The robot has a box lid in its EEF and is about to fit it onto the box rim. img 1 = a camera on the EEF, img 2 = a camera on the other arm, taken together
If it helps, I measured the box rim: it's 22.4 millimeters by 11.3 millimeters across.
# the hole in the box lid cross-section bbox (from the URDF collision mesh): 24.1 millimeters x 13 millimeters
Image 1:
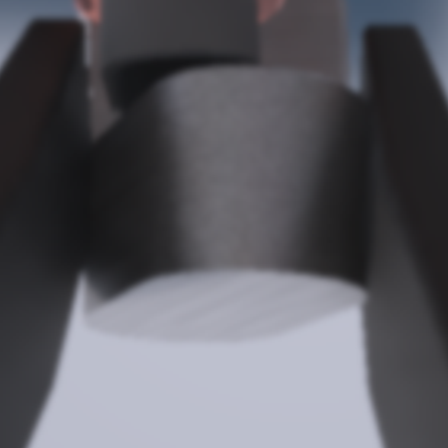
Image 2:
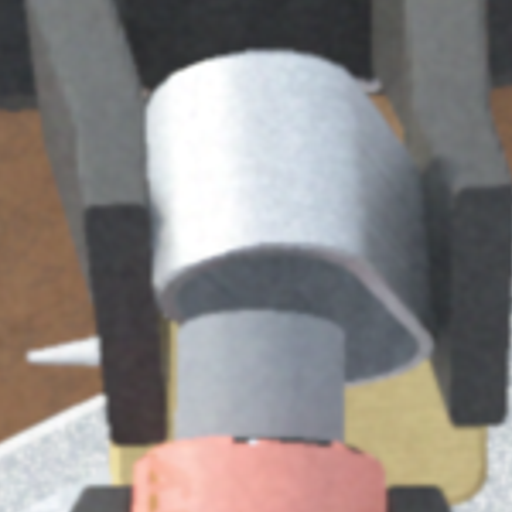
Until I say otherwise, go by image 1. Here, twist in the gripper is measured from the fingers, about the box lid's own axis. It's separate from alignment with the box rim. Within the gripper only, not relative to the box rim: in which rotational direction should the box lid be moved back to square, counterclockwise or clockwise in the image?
Counterclockwise

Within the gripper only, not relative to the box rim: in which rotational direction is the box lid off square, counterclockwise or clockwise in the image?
Clockwise

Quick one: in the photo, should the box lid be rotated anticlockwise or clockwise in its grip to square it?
It should be rotated anticlockwise in its grip.

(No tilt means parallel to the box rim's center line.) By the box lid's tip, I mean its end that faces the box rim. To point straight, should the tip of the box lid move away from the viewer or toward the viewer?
toward

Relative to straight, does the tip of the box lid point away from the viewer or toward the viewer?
away

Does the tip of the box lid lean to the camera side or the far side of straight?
It leans to the far side, by 5°.

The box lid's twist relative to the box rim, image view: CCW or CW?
CW

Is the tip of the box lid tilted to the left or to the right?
The tip is tilted to the right.

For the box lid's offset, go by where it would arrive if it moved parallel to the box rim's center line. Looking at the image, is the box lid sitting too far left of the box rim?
No

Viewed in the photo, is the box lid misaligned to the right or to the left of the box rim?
Right

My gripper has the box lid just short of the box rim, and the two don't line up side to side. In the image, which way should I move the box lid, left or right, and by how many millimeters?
Left, 3 mm
